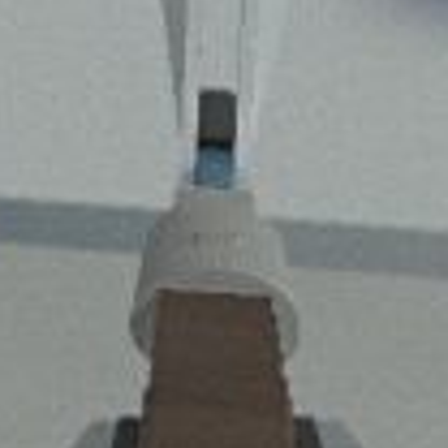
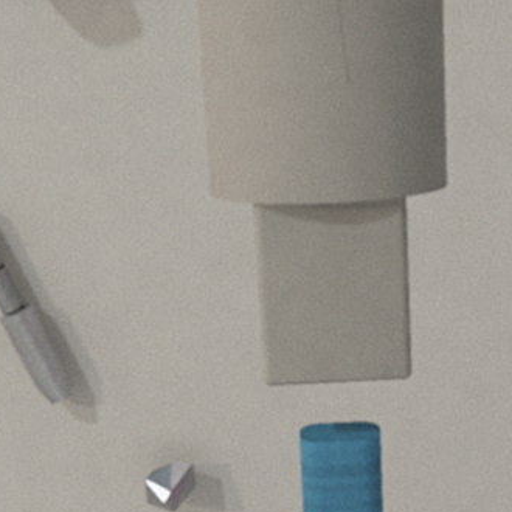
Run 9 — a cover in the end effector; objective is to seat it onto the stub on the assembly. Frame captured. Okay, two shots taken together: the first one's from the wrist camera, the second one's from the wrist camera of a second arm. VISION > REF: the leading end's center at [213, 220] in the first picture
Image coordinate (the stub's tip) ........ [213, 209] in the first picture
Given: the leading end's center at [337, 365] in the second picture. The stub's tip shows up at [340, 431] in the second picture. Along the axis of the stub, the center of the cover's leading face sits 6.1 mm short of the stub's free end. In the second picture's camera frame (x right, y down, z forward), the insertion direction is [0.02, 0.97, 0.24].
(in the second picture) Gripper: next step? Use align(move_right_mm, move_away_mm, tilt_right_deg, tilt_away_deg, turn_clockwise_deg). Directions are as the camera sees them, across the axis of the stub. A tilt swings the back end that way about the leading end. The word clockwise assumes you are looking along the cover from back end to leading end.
align(0.0, -0.1, 0, 0, 0)
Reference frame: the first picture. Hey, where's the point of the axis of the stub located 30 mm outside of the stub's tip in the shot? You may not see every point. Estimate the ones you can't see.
[212, 267]
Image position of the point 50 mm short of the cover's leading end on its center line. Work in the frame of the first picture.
[214, 340]
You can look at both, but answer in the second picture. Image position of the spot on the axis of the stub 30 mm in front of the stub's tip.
[327, 89]
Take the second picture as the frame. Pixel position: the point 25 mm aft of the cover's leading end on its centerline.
[324, 75]
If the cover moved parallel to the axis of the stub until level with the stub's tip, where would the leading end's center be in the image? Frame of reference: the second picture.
[340, 431]
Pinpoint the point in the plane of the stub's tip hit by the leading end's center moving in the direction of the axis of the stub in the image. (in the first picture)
[213, 210]
